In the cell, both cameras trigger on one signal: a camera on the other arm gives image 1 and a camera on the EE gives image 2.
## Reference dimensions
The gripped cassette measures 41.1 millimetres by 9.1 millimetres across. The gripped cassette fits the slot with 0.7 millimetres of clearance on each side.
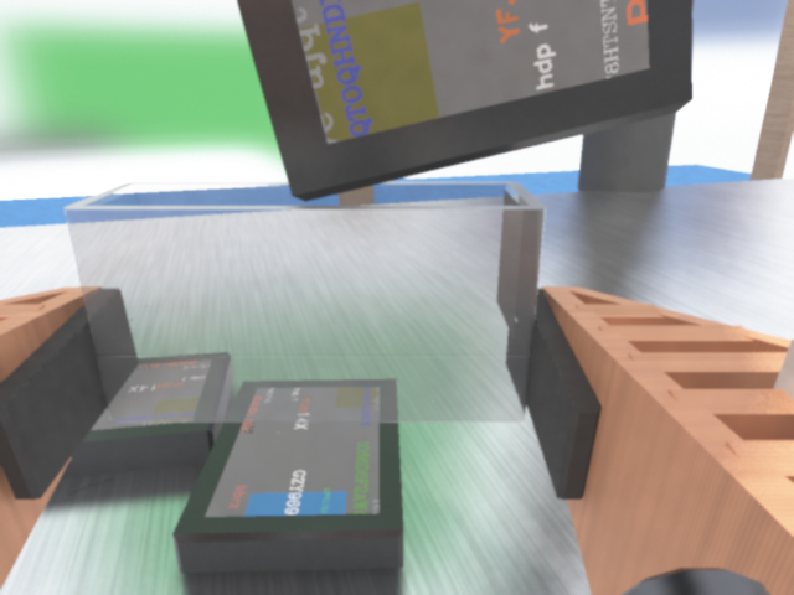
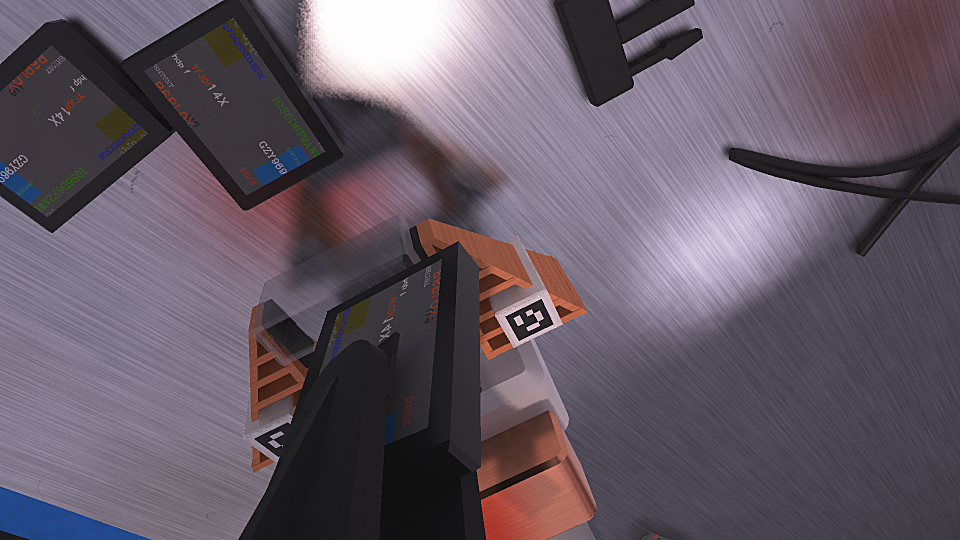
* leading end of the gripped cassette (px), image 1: (485, 152)
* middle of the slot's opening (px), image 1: (314, 193)
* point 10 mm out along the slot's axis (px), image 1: (308, 94)
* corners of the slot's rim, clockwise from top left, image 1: (89, 204), (136, 184), (504, 184), (524, 204)
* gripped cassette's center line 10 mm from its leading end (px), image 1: (470, 51)
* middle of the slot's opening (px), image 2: (341, 312)
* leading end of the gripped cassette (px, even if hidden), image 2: (401, 286)
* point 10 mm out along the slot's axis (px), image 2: (340, 335)
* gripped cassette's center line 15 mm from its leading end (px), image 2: (394, 327)
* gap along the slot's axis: 4 mm
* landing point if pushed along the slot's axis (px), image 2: (400, 278)
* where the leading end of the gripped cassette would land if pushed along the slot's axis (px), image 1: (483, 191)
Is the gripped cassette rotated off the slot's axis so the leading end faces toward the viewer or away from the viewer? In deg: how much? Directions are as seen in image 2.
toward, 6.7 degrees
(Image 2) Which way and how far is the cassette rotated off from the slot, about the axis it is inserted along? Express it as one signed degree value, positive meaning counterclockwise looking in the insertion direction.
+8.4°
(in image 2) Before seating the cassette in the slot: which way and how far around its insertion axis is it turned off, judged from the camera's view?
counterclockwise 8.4°
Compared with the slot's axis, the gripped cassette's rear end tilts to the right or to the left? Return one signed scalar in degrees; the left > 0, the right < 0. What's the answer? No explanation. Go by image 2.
9.9
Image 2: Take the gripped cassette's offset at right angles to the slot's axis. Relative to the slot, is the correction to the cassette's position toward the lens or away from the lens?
Away from the lens
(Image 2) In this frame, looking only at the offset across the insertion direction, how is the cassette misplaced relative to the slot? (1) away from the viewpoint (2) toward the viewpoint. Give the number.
2
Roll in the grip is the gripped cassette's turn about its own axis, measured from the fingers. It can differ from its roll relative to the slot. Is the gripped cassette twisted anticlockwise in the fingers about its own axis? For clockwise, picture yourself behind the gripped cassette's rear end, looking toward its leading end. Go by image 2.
no
